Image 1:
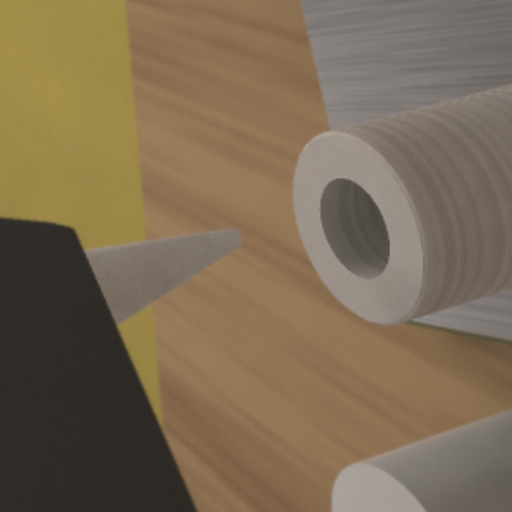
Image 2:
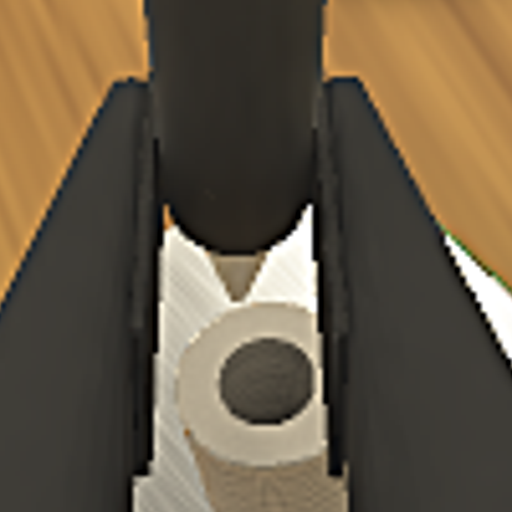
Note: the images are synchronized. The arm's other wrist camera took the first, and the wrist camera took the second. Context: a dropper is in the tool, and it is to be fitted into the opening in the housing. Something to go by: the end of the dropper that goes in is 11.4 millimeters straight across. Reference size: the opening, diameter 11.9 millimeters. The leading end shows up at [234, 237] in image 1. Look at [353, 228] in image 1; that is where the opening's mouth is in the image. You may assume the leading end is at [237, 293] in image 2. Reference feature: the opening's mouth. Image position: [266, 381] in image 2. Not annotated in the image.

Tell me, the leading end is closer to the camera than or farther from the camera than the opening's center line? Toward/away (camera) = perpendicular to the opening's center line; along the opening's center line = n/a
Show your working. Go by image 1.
Image 1: leading end at [234, 237], opening at [353, 228]
Image 2: leading end at [237, 293], opening at [266, 381]
Let g be the gap along the axis, d the offset away from image 1's camera, and s the offset downward in image 1
s ≈ -2.6 mm
In image 1 it looks 12.9 mm out along the axis: 0.82 g + 0.57 d + 0.01 s = 12.9
In image 2 it looks -0.7 mm across the axis (right is positive): -0.62 d - 0.79 s = -0.7
Solving: g = 12.7 mm, d = 4.4 mm
=> farther
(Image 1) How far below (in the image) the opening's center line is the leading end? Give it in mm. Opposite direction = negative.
-2.6
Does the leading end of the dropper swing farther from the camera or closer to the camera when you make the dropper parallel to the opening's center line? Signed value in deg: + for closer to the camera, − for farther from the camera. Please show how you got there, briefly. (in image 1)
Leading end at [234, 237]
10 mm back along its center line: [172, 261]
If it were straight, that would be at [159, 258]
The difference has a component of 9.0 px closer to the camera
At about 4.06 px/mm, that's 9.0 / 4.06 = 2.2 mm
Its rear end leans asin(2.2 / 10) = 13° that way, so its leading end points farther from the camera
=> 13
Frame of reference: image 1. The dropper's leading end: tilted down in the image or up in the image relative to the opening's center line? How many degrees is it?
up, 4°
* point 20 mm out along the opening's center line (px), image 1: [205, 270]
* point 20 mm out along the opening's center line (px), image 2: [244, 296]
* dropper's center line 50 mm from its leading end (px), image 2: [235, 107]
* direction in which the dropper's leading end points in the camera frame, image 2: [0.07, 0.46, 0.89]
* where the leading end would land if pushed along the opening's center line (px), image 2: [251, 346]
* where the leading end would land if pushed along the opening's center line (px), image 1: [324, 212]
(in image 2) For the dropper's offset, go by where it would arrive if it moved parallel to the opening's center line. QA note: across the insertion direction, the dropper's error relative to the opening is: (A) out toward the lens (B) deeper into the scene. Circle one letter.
B
